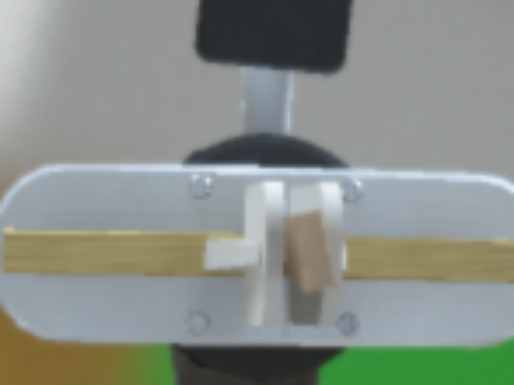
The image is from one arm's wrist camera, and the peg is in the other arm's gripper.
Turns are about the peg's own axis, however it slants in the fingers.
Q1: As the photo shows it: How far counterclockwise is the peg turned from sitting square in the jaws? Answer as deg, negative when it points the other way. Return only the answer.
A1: 13
